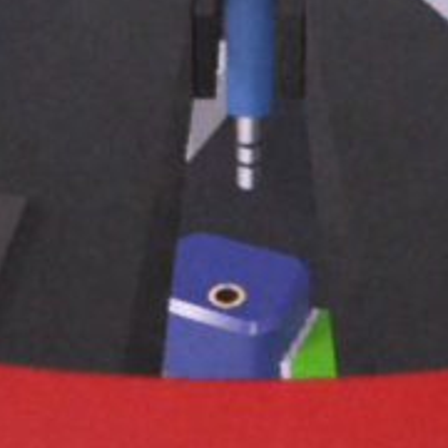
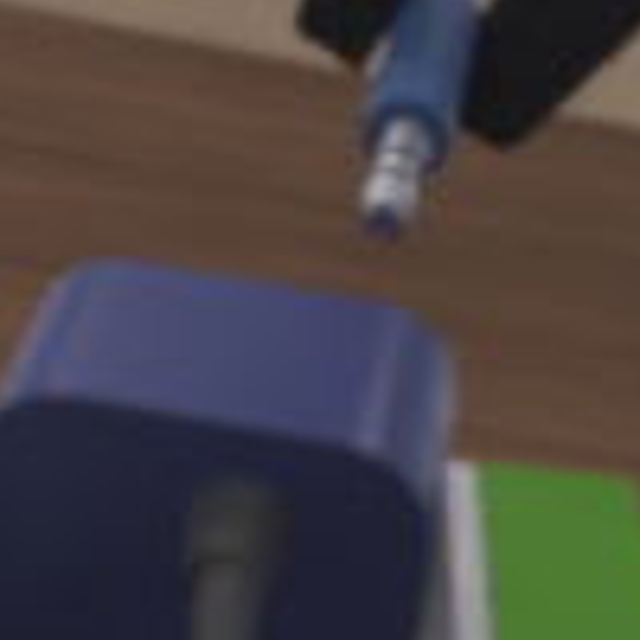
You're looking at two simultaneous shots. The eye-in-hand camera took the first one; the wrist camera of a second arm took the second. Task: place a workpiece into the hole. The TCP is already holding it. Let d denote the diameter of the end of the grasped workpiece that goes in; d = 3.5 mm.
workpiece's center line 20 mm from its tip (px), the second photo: (413, 106)
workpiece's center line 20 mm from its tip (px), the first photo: (248, 71)
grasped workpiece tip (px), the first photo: (248, 184)
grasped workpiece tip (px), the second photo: (384, 221)
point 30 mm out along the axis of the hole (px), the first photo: (224, 150)
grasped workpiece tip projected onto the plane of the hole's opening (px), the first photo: (248, 296)
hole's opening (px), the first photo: (226, 295)
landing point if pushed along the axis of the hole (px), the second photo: (340, 390)
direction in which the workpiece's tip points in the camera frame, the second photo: [-0.28, 0.37, -0.89]
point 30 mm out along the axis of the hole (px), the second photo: (350, 158)
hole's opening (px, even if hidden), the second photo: (288, 362)
